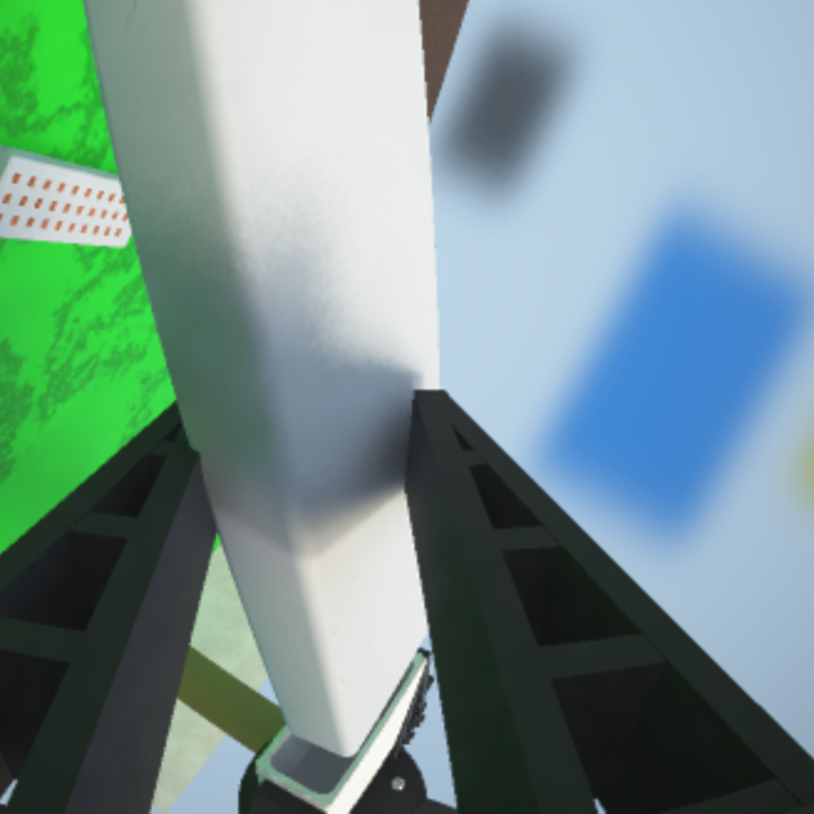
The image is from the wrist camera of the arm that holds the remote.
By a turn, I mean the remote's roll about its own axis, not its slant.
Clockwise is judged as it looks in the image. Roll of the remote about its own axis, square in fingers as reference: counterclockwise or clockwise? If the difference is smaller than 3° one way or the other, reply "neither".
Clockwise
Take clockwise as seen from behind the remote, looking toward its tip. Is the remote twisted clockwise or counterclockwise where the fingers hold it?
Clockwise
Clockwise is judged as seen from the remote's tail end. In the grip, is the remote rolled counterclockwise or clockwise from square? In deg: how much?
29.1° clockwise
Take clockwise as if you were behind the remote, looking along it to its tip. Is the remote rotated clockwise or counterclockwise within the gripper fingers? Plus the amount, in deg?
29.1° clockwise
